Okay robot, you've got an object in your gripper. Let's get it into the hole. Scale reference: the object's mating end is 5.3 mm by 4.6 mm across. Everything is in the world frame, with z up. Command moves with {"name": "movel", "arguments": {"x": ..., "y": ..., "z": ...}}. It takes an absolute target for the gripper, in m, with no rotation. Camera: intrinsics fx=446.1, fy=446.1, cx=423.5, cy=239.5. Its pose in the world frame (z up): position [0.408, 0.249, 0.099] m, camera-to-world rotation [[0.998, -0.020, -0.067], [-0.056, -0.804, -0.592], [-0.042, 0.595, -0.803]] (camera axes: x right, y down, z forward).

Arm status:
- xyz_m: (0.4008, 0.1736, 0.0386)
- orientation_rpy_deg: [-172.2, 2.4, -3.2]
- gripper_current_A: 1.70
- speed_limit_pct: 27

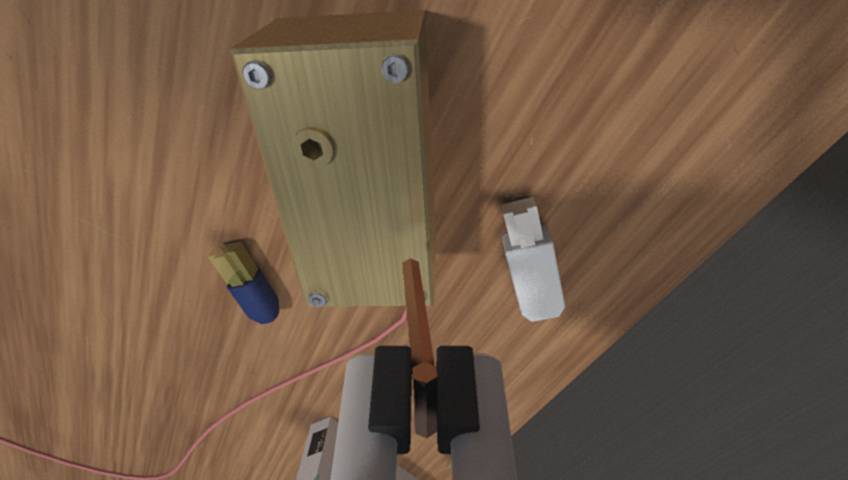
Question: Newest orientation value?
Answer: [-172.2, 2.4, -3.2]
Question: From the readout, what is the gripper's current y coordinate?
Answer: 0.1736 m
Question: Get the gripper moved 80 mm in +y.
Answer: {"name": "movel", "arguments": {"x": 0.4008, "y": 0.2536, "z": 0.0386}}
